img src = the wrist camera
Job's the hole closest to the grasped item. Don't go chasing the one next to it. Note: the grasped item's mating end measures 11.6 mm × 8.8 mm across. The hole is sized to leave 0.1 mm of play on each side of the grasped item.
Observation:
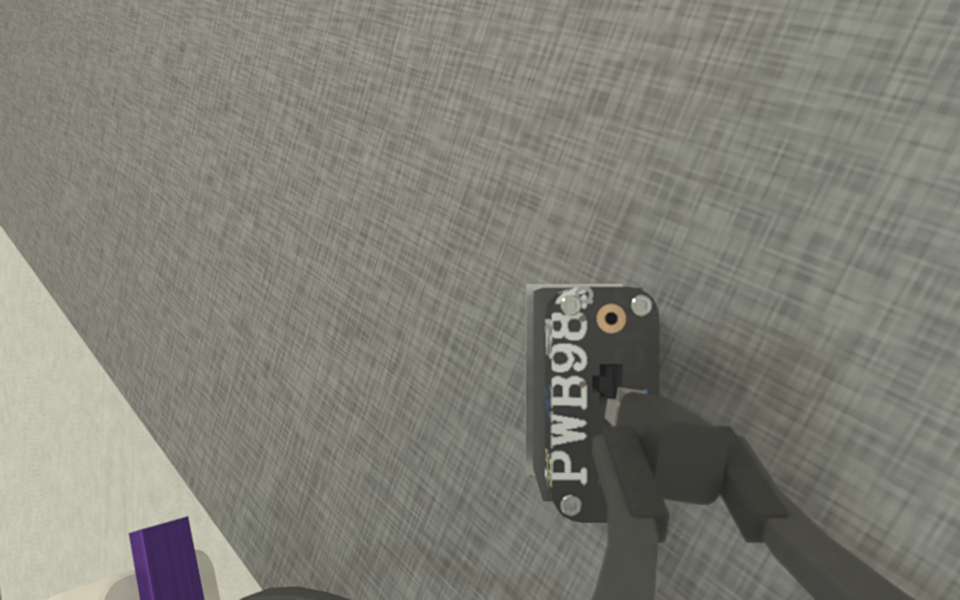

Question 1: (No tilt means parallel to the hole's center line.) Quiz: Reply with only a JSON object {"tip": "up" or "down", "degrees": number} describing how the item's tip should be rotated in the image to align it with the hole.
{"tip": "down", "degrees": 2}
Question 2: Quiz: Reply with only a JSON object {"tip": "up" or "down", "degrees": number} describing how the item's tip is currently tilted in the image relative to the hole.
{"tip": "up", "degrees": 2}
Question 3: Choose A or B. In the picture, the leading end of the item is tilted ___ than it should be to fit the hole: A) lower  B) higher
B
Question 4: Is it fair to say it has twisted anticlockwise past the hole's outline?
No
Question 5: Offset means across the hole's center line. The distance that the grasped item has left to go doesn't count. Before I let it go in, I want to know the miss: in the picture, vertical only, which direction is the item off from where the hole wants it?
Down
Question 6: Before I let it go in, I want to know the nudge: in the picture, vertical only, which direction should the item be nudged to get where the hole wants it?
Up
